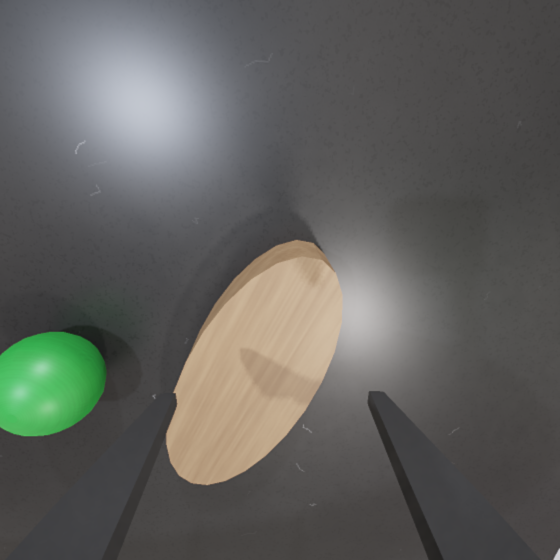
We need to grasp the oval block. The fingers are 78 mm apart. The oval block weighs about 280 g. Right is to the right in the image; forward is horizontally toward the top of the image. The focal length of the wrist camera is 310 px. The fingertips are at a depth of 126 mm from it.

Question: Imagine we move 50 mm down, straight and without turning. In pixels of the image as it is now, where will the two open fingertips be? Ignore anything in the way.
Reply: [202, 335] and [342, 335]

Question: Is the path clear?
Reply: Yes.

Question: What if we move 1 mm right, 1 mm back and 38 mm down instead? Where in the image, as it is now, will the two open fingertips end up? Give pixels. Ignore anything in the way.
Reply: [200, 349] and [349, 348]

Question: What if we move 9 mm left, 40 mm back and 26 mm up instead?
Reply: [144, 536] and [355, 532]

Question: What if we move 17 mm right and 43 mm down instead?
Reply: [231, 341] and [375, 340]

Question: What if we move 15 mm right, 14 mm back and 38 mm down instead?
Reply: [228, 369] and [372, 368]

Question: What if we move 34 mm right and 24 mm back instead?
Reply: [263, 442] and [440, 440]

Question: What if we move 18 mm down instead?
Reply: [188, 370] and [356, 369]

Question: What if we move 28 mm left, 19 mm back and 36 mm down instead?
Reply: [148, 380] and [294, 379]

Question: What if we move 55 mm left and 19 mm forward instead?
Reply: [24, 360] and [230, 359]
